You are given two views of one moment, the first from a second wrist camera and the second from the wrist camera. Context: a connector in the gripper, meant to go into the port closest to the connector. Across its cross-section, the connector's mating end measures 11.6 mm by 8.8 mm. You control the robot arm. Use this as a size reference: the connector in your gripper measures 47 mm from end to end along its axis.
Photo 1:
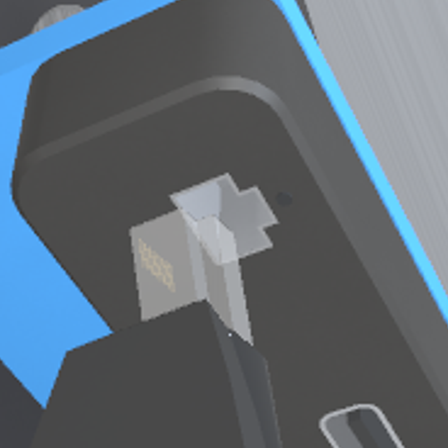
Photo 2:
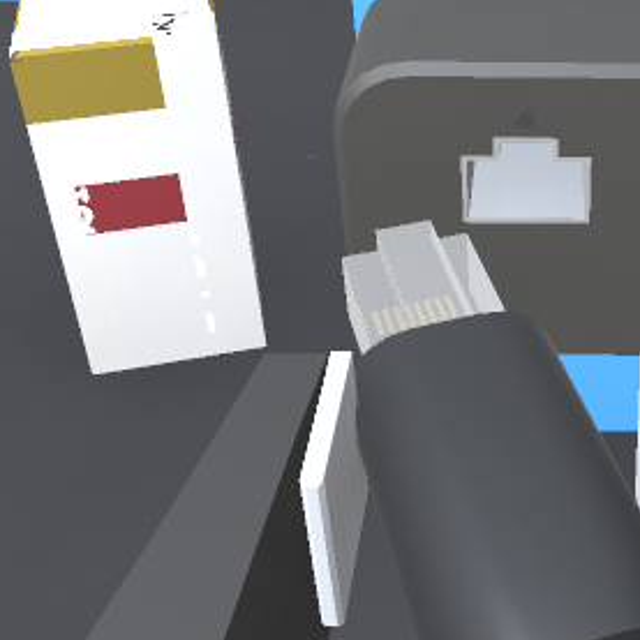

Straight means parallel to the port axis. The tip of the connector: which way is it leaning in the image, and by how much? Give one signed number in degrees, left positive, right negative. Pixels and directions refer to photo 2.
19.3°

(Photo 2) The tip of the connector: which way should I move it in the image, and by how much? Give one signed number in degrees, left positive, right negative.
-19.3°

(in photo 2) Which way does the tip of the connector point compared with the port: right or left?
Left

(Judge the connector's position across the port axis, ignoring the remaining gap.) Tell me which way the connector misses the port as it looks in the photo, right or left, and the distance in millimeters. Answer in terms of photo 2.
Left, 11 millimeters

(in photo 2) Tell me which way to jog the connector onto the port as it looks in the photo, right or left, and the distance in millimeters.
Right, 11 millimeters

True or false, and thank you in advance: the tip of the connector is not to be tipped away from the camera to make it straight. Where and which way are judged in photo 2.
True
